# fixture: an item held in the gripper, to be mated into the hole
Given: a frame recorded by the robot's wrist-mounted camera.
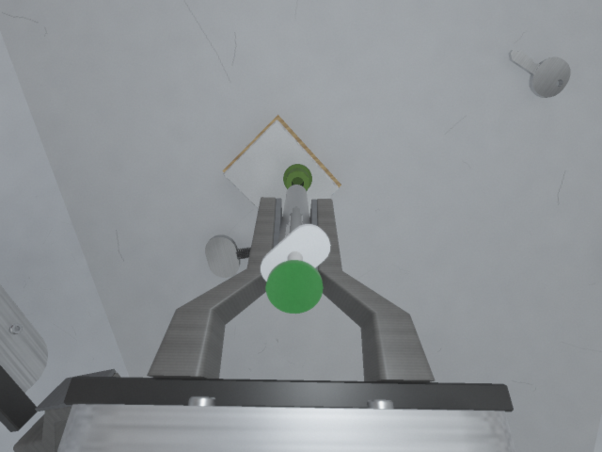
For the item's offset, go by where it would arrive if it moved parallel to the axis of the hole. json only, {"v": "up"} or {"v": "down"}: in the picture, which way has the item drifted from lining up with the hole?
{"v": "up"}
